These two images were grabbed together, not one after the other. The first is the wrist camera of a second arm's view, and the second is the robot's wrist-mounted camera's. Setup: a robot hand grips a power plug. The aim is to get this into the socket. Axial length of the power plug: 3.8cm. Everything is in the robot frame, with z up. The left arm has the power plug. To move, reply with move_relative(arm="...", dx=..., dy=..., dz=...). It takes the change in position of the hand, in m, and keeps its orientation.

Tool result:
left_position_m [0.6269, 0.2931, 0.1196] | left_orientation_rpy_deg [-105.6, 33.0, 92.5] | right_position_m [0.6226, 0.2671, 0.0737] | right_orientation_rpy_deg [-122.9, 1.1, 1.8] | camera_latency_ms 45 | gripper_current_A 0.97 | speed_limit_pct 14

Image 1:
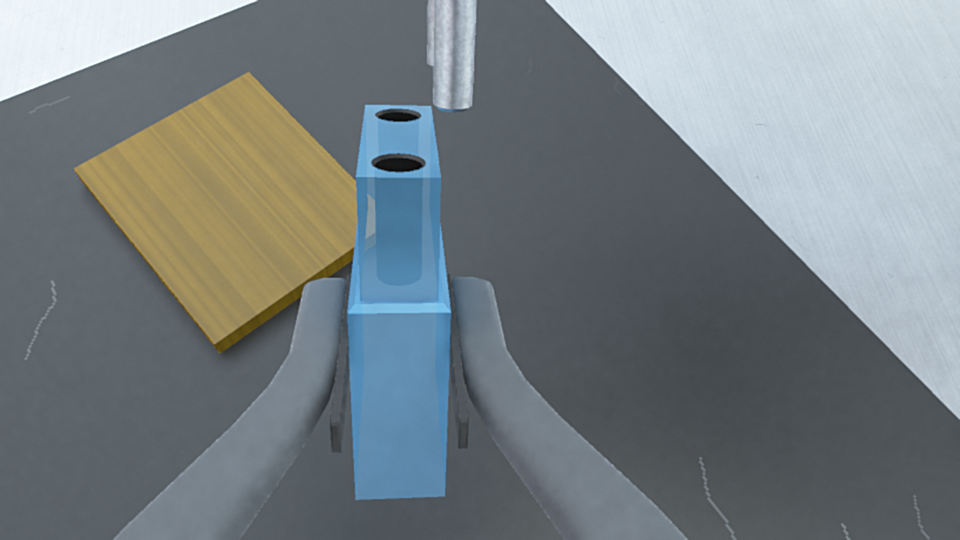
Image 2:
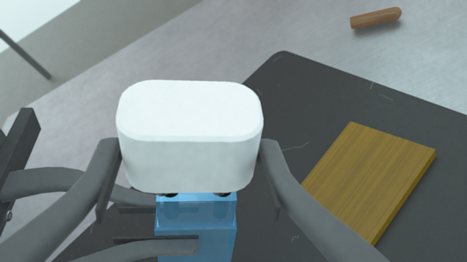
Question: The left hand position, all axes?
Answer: [0.6269, 0.2931, 0.1196]
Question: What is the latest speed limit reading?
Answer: 14%
